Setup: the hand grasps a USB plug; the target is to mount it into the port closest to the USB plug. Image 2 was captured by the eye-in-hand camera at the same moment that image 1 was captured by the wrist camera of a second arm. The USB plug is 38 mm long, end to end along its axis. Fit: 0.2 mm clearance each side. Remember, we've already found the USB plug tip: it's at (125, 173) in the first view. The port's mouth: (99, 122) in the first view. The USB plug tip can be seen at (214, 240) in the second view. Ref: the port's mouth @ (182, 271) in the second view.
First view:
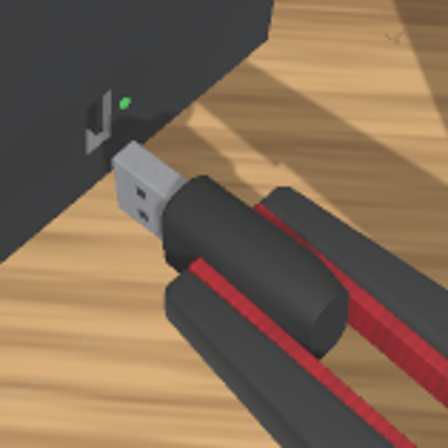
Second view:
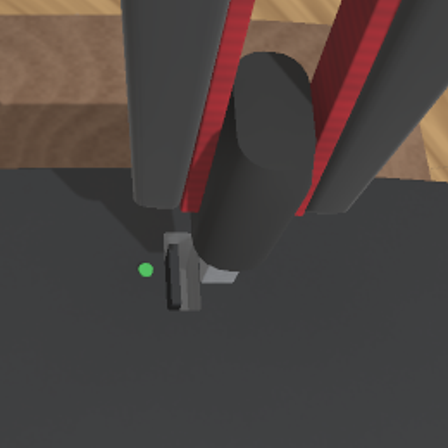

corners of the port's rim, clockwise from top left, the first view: (87, 108), (111, 89), (110, 135), (87, 154)
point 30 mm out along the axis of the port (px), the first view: (248, 250)
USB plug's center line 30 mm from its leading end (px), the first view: (281, 291)
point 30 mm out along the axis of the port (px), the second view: (212, 157)
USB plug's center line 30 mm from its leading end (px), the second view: (257, 145)
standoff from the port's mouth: 8.9 mm
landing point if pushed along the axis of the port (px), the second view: (205, 269)
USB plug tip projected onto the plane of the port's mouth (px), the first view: (82, 136)

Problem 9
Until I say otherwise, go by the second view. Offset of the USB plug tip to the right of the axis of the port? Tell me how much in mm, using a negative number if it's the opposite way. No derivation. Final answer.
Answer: 3.1

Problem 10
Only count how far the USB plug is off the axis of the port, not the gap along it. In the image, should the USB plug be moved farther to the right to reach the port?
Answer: No

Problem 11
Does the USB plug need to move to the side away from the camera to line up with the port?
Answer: No

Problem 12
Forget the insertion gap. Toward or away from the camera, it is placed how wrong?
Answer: Too far away from the camera

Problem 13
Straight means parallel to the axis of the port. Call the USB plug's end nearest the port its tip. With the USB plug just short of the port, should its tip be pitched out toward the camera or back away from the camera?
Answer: Out toward the camera

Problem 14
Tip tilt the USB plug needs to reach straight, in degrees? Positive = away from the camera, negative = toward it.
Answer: -8°

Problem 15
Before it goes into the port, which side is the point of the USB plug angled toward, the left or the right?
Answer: It's angled toward the left.

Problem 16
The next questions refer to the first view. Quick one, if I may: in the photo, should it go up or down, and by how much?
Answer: Up, 3.2 mm
